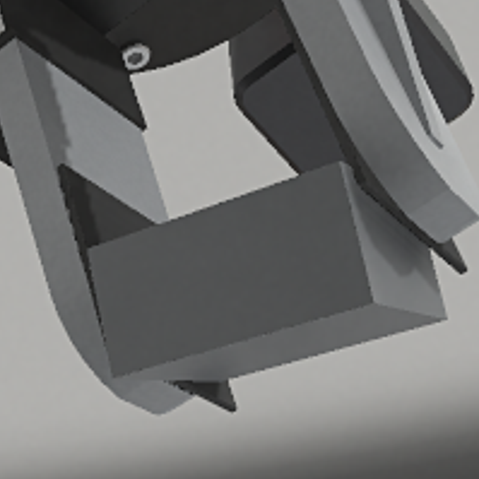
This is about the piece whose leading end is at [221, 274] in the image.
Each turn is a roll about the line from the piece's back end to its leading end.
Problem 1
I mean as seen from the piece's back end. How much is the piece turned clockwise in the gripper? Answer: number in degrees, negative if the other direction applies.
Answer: -15
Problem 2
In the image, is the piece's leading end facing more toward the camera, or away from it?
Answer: Toward
